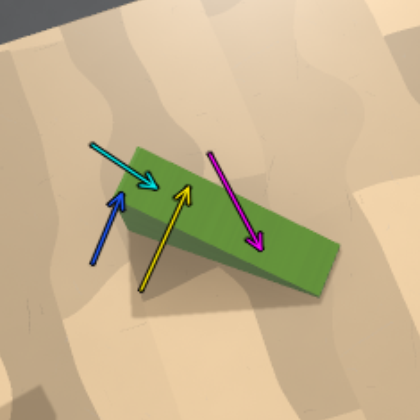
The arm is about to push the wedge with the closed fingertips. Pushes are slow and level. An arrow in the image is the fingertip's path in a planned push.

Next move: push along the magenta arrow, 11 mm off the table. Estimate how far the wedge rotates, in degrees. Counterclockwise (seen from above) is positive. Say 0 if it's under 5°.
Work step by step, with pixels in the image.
The push goes from (209, 153) to (260, 249).
In the image, it goes mostly down.
The center of mass is at (202, 218).
The push's line passes right of the center of mass.
Pushing down, right of the center of mass, turns it clockwise.
Answer: -25
